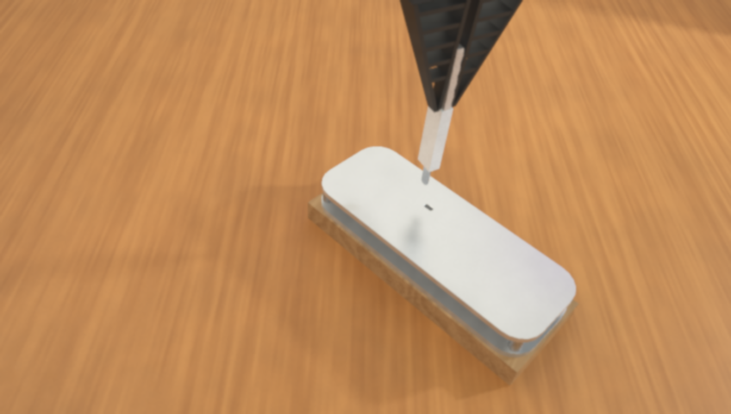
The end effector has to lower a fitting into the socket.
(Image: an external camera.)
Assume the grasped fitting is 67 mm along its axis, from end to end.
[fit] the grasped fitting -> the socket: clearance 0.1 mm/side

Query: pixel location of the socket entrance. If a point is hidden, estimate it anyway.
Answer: (428, 207)

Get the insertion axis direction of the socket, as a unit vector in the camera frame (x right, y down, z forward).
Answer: [-0.07, 0.68, 0.73]

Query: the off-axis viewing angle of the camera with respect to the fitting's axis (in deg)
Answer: 46

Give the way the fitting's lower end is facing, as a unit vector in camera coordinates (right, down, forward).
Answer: [-0.08, 0.67, 0.73]

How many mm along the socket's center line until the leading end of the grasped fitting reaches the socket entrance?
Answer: 11.8 mm

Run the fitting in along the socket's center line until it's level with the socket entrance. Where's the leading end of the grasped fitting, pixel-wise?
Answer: (420, 201)

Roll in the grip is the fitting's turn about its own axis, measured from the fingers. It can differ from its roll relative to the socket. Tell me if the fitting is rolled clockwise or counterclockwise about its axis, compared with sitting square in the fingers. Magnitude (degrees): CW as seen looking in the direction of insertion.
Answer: Can't tell exactly from this view: probably between 20° clockwise and 15° counterclockwise. A closer look or another angle would help.

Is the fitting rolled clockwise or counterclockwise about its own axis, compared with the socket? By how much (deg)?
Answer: Hard to tell from this view: somewhere between 35° clockwise and 0°. A closer look or another angle would help.

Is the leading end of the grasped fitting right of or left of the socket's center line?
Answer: left

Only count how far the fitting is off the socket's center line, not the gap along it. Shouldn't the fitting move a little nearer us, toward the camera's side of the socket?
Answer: Yes

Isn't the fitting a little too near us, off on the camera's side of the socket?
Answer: No

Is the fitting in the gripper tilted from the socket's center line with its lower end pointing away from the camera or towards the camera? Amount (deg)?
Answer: 1° away

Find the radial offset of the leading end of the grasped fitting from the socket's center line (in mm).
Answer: 4.5
